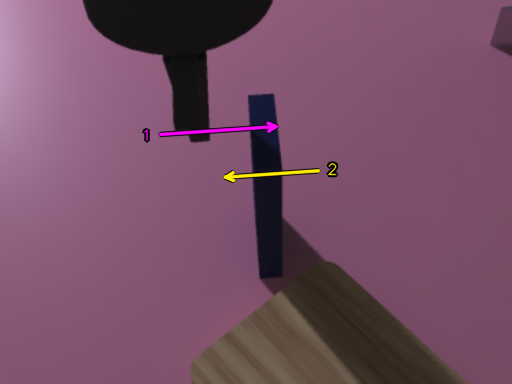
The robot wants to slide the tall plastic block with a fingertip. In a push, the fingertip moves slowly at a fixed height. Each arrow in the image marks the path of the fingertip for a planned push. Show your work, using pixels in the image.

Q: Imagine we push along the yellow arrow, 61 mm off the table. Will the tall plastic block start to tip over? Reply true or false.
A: Center of mass: (266, 192)
Path: (318, 170) to (225, 177)
The push is 61 mm up, and the edge of the base is 6 mm past the center of mass.
Tipping takes table friction over about 0.1, and most tables have more.
Answer: true
